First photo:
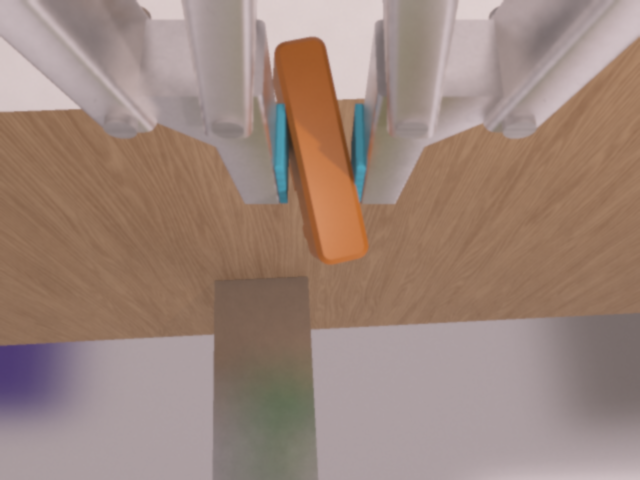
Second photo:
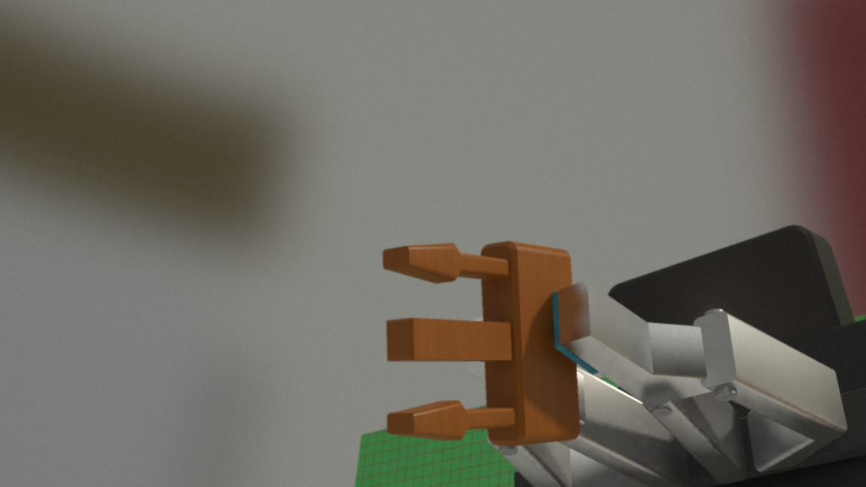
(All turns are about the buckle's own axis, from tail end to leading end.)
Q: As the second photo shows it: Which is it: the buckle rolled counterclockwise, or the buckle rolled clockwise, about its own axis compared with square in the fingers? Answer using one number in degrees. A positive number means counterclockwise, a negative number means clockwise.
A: -12
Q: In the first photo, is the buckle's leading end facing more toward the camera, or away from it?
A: away
